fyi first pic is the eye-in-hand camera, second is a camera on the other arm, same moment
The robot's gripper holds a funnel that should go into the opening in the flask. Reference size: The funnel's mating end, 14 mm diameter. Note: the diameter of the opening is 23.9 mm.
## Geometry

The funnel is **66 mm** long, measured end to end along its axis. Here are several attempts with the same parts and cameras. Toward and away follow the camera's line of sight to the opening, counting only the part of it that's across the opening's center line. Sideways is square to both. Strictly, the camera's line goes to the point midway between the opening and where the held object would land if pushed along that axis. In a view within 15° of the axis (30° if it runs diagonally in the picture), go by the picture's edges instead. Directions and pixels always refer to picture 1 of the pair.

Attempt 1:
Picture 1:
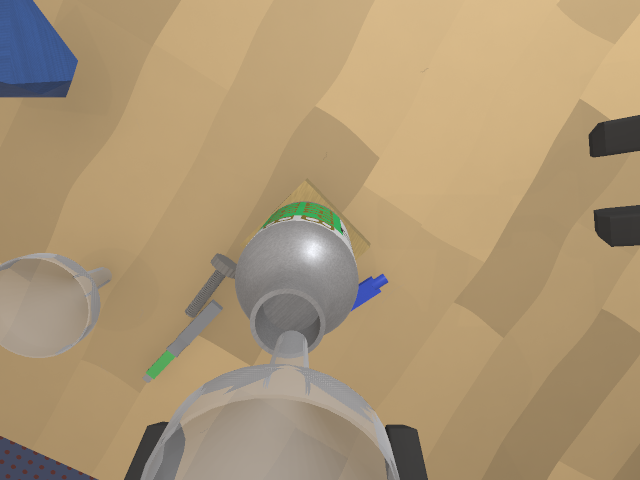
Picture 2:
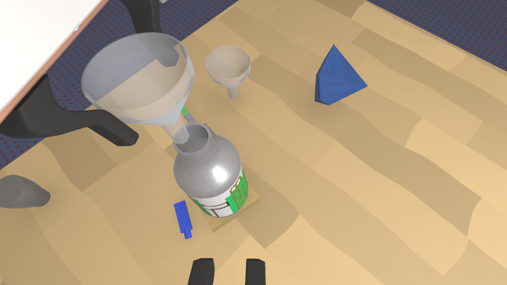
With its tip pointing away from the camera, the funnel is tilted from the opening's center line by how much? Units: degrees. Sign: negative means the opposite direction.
2

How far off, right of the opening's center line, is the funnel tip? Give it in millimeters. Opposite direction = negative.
3

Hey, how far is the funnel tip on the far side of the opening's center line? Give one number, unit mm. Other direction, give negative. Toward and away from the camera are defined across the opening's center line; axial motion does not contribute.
6
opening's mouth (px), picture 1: (287, 324)
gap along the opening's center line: 3 mm

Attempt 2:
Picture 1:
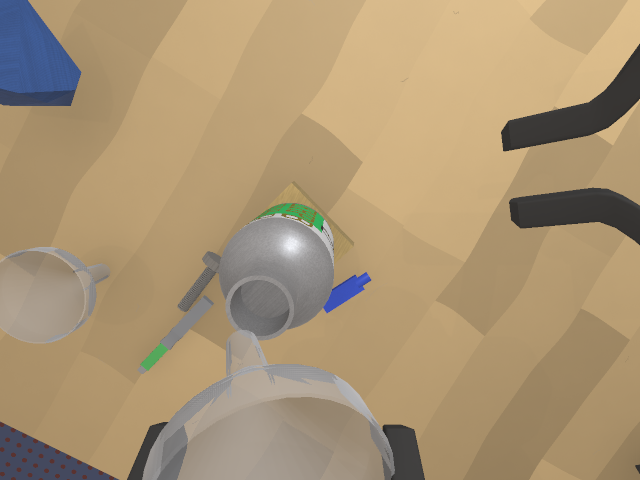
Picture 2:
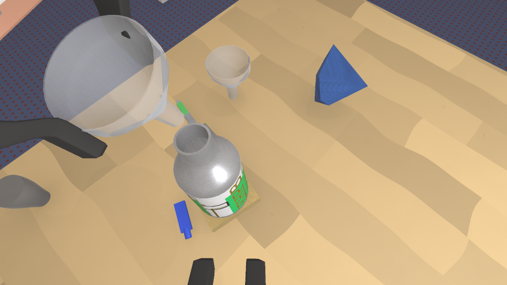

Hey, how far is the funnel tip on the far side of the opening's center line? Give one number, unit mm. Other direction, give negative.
7
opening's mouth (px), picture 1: (259, 308)
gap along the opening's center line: 18 mm

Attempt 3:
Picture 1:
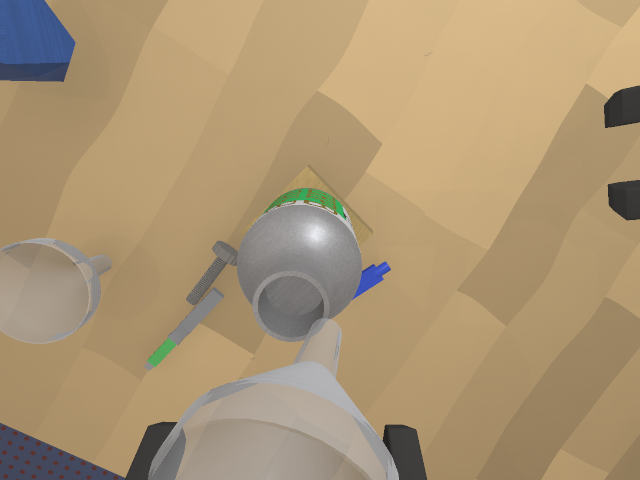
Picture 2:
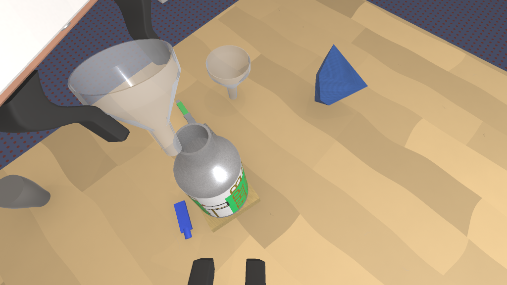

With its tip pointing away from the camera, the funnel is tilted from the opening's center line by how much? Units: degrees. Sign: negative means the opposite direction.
-6

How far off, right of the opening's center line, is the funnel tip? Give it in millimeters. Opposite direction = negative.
13

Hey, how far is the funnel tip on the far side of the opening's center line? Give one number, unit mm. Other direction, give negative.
7
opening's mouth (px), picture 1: (290, 307)
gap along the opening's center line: 3 mm
